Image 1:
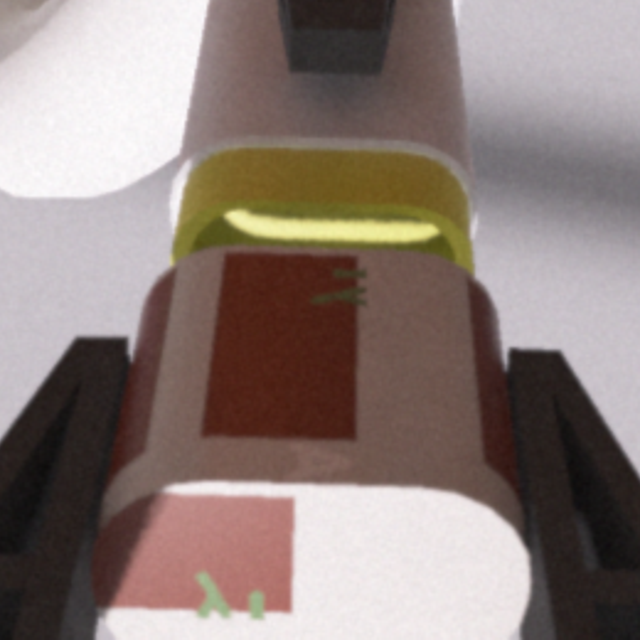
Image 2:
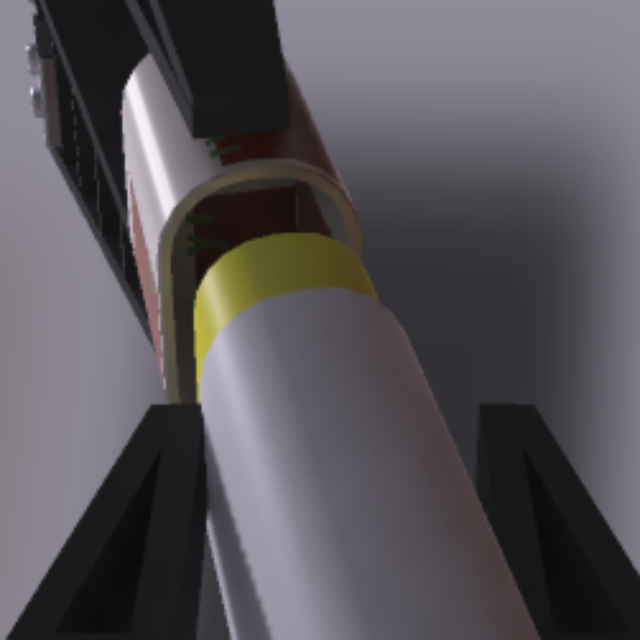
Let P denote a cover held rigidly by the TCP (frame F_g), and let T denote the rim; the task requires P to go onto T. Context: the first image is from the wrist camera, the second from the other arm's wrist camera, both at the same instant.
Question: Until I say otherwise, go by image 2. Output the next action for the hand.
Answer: It's lined up and straight, so guide it straight on.
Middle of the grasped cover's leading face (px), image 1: (320, 334)
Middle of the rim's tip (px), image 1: (322, 272)
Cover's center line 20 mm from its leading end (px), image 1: (314, 488)
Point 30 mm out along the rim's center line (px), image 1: (315, 492)
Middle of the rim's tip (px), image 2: (284, 371)
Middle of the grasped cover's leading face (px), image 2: (262, 315)
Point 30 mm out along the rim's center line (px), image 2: (230, 204)
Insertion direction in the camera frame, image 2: [0.22, 0.44, -0.87]
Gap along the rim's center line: 9.0 mm
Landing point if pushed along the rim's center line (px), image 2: (279, 372)
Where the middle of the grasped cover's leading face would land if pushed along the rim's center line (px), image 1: (322, 276)
